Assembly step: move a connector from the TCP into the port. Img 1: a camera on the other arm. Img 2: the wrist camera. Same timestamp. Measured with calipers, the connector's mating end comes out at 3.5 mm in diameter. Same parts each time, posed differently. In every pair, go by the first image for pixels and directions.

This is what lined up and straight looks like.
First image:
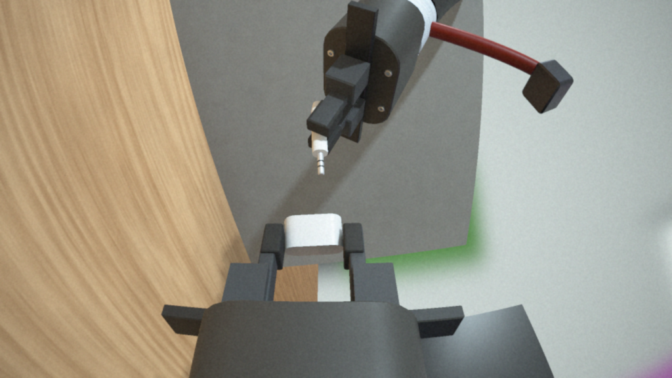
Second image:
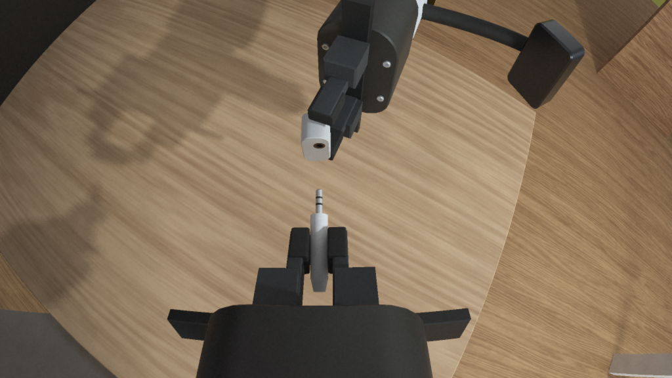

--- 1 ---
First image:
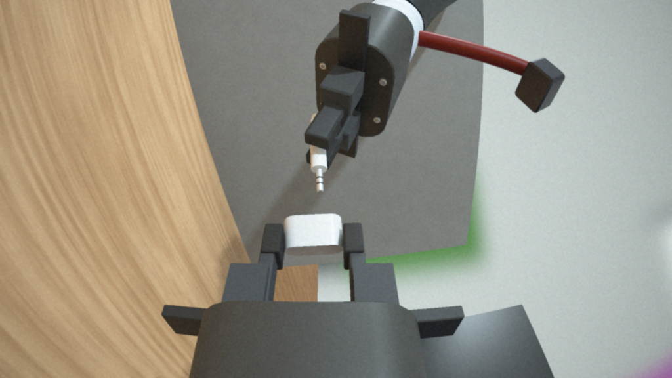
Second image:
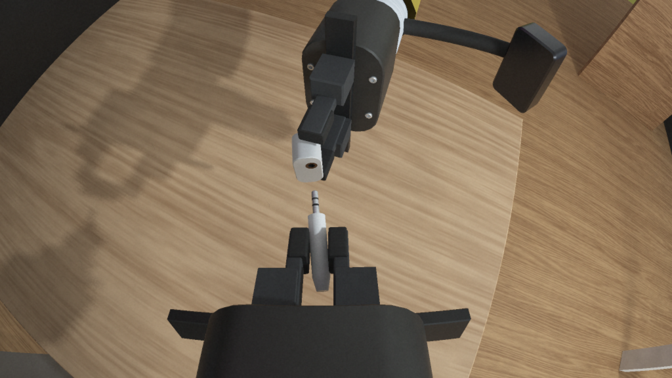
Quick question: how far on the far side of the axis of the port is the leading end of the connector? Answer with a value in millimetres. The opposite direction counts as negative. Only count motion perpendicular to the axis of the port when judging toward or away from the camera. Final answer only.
-0.6

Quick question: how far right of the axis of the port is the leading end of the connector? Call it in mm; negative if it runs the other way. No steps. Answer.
-1.1

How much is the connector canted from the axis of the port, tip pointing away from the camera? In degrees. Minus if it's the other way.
0

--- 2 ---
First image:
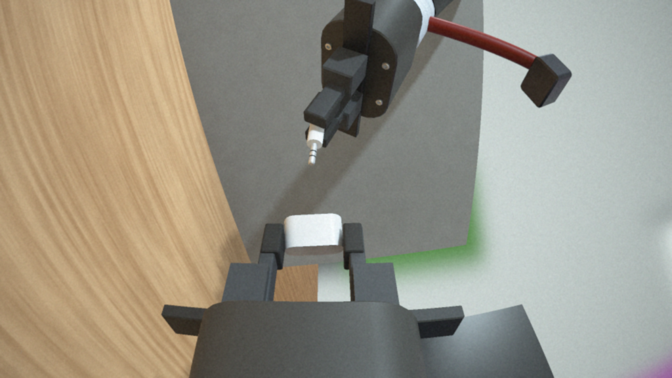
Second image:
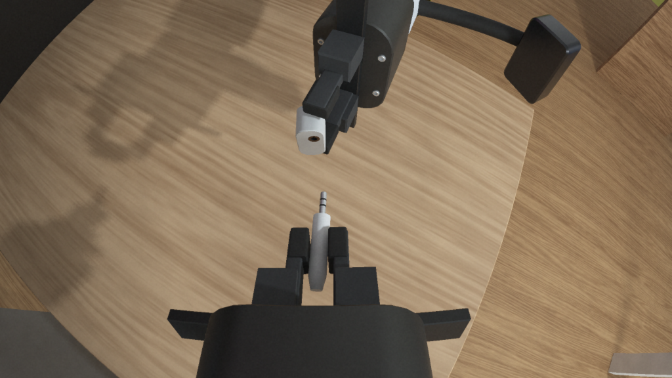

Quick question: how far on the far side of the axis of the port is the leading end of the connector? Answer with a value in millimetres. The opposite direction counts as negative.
-5.1

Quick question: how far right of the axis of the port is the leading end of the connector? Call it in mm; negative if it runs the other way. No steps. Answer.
-5.1

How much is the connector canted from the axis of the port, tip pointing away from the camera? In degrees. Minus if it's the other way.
-4

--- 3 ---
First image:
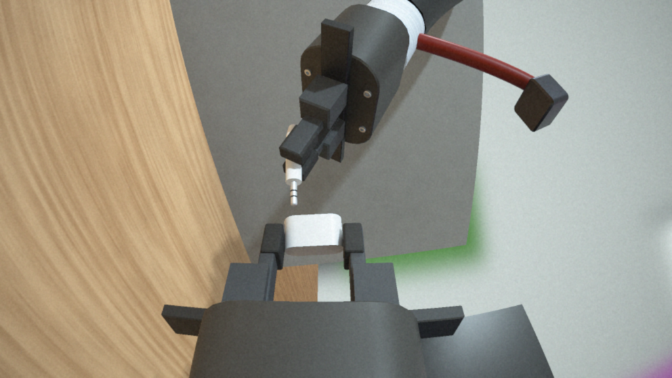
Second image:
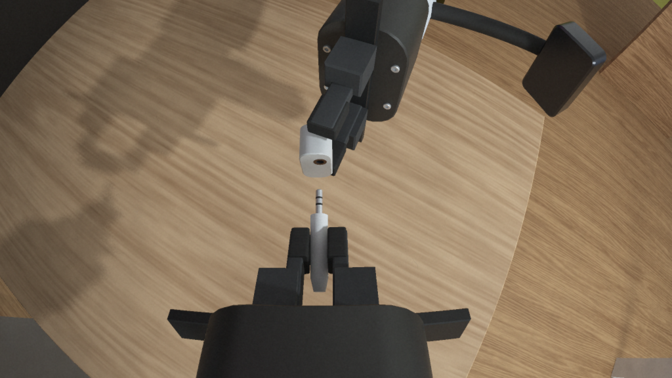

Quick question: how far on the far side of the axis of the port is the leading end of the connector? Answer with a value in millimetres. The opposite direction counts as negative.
1.8

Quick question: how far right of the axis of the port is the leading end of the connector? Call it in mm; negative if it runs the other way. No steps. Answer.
-15.3

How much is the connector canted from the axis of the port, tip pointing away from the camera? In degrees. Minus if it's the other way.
0

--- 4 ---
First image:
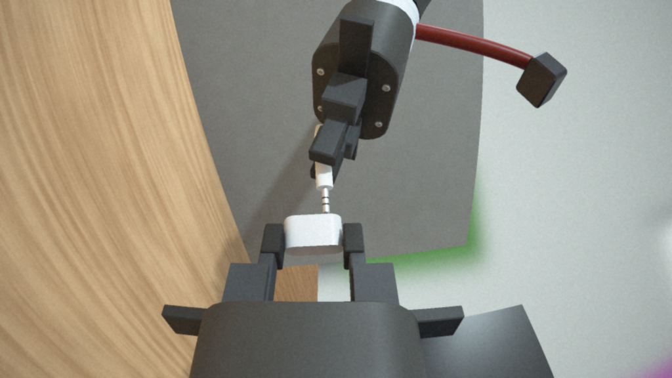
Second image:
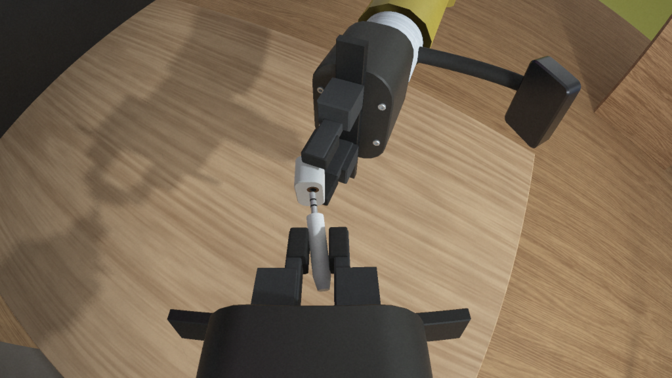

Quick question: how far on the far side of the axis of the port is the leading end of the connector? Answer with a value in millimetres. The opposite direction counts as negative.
0.2

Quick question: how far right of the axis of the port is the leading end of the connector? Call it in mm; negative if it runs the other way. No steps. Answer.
1.5

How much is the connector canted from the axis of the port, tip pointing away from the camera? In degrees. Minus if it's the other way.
7

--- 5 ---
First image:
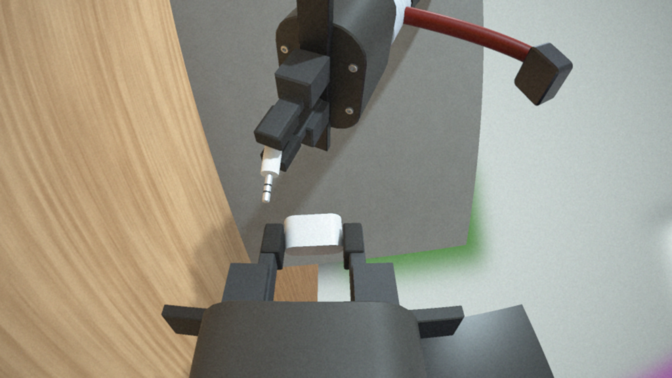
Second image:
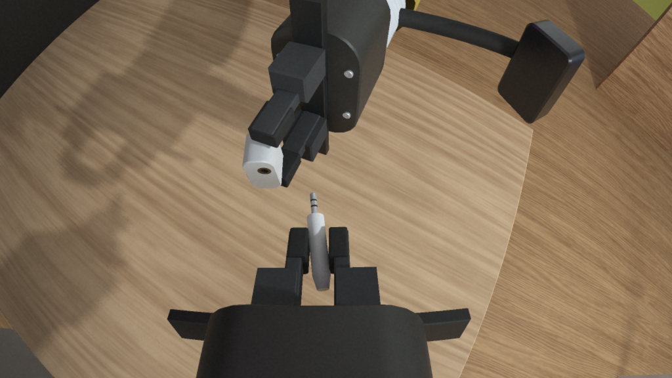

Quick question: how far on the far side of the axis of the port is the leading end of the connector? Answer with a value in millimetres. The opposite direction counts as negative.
-18.9

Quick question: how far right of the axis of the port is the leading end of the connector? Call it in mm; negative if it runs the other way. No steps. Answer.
-28.1

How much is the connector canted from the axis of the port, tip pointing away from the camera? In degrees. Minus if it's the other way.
7
